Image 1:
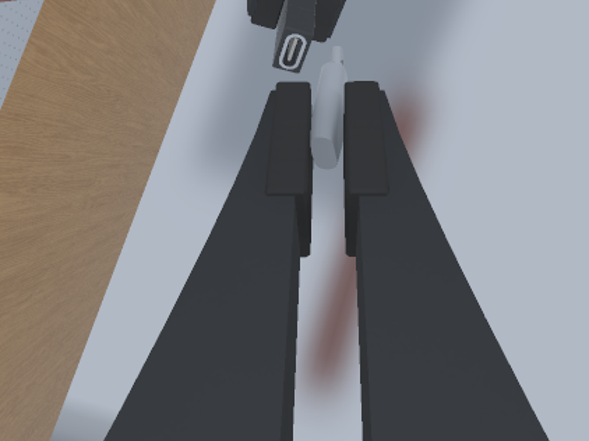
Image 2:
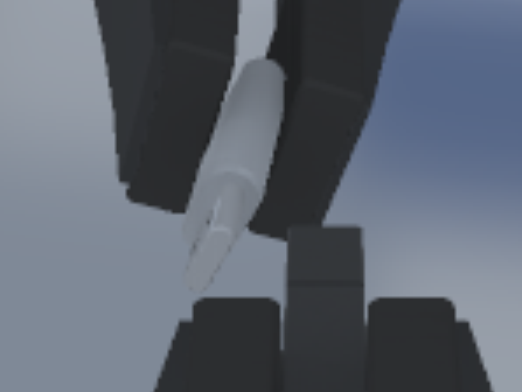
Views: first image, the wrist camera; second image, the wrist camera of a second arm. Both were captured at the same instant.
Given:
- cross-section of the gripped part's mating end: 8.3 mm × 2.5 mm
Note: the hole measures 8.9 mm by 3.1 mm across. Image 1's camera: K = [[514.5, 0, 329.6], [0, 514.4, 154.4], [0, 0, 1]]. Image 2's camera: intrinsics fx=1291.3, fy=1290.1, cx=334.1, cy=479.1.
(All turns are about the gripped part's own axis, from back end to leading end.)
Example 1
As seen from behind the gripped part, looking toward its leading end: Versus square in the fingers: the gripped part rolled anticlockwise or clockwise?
anticlockwise
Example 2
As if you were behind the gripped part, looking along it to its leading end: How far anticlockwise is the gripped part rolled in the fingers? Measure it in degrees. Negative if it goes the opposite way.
9
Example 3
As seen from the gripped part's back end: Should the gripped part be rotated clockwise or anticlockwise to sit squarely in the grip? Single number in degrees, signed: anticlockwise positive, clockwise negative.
-9
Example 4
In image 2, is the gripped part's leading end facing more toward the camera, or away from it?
toward
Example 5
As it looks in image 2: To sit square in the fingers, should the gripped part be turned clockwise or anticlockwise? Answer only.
anticlockwise
